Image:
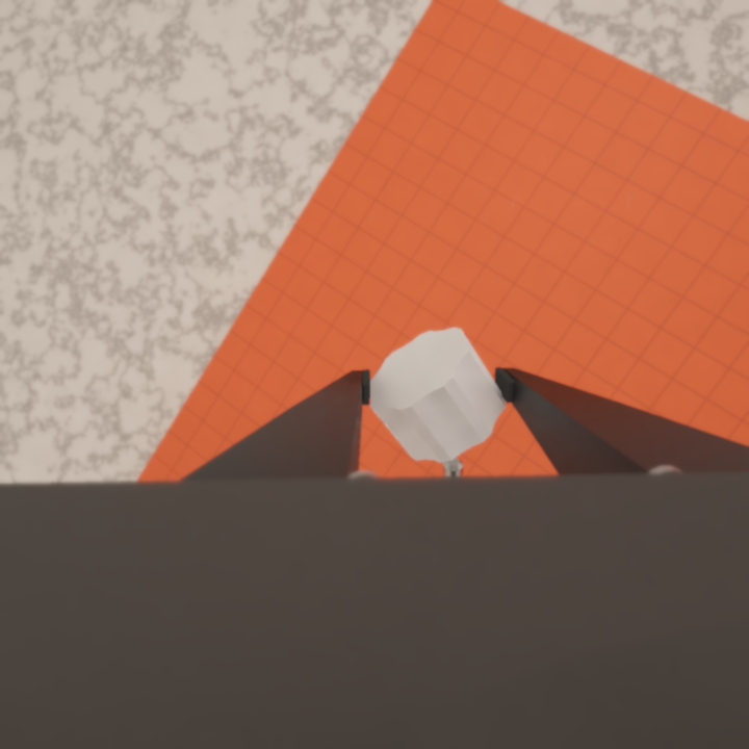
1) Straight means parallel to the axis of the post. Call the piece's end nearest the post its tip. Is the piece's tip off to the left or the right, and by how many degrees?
The right, 29°
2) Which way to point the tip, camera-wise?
Toward the camera.
